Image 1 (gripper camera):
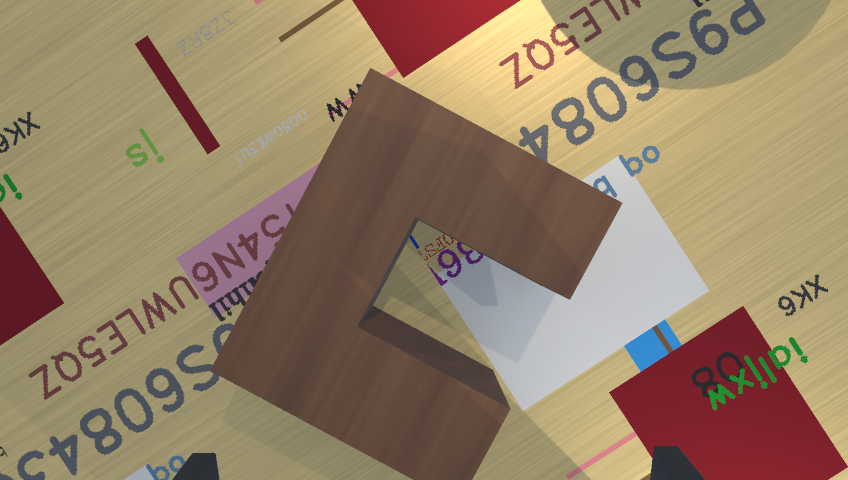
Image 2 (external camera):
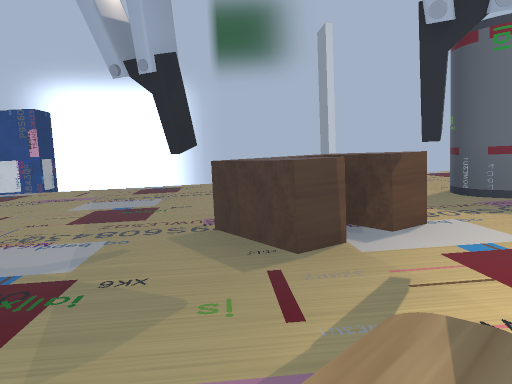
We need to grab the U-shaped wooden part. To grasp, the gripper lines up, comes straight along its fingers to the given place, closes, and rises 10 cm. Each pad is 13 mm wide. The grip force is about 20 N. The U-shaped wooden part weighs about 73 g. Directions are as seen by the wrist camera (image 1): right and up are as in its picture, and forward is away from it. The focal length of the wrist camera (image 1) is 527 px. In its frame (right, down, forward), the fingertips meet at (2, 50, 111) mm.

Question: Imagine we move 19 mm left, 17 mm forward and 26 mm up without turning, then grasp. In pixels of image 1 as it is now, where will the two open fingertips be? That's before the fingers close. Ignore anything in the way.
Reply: (169, 340) and (543, 334)

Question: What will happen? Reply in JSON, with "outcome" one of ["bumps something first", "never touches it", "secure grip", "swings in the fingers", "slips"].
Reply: {"outcome": "secure grip"}
